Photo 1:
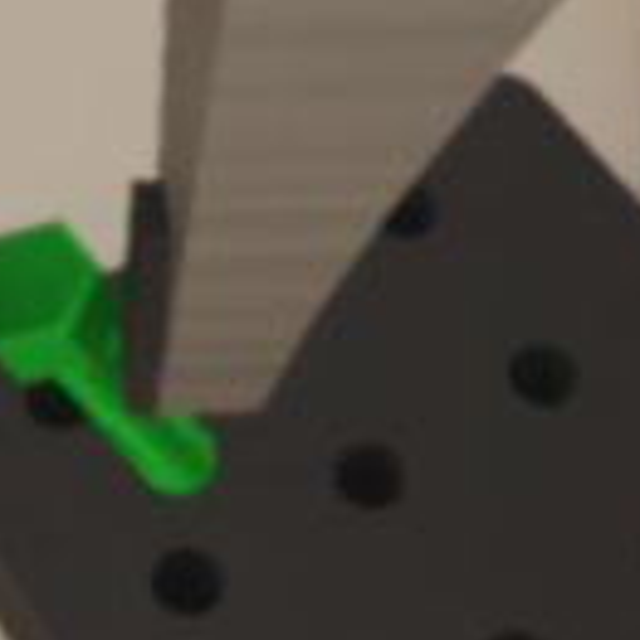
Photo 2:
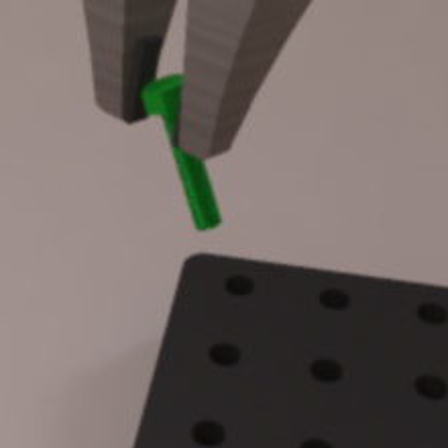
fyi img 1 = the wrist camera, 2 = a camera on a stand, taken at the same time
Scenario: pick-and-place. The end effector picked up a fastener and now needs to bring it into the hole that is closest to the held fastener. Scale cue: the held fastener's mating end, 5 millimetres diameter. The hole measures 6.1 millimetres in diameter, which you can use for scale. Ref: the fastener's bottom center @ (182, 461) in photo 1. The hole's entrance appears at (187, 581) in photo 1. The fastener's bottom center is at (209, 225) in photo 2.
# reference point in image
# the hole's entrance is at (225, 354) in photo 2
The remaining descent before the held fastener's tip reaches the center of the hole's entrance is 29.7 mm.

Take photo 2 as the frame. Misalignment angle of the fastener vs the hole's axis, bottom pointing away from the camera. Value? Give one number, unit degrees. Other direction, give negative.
-17
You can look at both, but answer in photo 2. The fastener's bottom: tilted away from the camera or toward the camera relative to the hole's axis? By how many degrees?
toward, 17°
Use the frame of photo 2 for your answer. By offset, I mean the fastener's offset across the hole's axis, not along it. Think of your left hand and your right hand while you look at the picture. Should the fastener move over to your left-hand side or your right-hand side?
It should move over to the right-hand side.
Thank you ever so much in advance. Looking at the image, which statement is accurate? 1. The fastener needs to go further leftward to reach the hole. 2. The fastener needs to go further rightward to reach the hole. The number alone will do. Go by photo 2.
2
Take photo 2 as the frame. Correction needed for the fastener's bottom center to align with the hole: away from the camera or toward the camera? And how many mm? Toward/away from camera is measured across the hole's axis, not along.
toward, 0.1 mm
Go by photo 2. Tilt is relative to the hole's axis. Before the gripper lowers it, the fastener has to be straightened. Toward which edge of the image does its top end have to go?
Right
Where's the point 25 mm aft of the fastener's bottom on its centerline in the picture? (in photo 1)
(34, 291)
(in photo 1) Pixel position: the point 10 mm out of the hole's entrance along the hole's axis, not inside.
(199, 536)
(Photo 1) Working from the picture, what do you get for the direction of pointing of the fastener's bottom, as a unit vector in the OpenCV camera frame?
[0.43, 0.44, 0.79]
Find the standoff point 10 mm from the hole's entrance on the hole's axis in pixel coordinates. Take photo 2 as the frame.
(227, 313)
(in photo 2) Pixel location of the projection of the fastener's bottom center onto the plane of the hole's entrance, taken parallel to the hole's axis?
(203, 352)
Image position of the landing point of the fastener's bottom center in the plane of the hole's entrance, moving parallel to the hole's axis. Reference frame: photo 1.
(149, 609)
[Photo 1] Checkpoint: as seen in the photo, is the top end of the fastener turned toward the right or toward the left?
left
